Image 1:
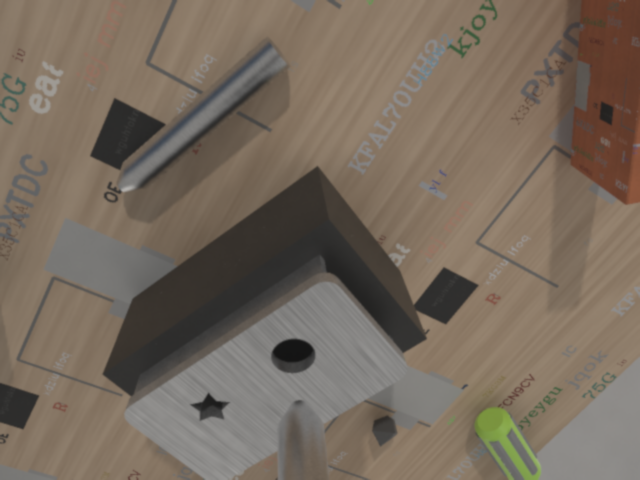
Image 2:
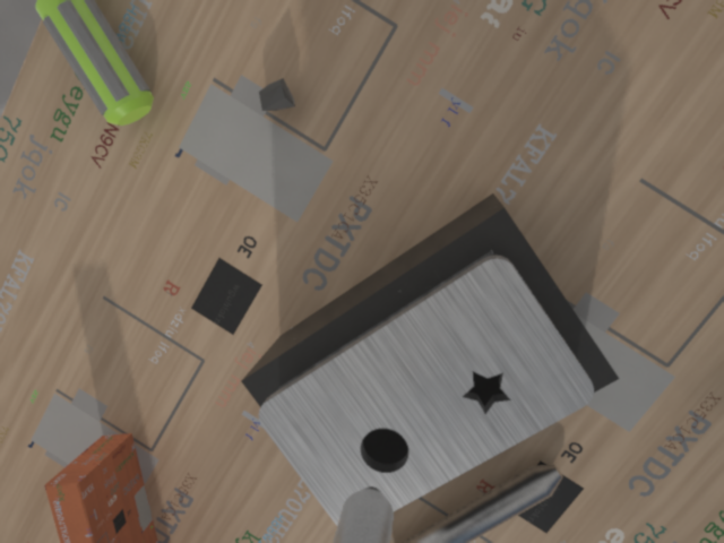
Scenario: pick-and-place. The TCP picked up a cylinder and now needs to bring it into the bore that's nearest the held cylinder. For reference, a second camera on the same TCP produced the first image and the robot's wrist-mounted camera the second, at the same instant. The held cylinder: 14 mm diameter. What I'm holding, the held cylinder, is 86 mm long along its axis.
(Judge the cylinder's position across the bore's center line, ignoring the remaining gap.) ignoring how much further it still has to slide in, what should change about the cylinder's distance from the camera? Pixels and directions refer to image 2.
make it closer

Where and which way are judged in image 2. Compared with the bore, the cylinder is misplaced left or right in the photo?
Left

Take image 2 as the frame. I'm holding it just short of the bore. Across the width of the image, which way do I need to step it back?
To the right.
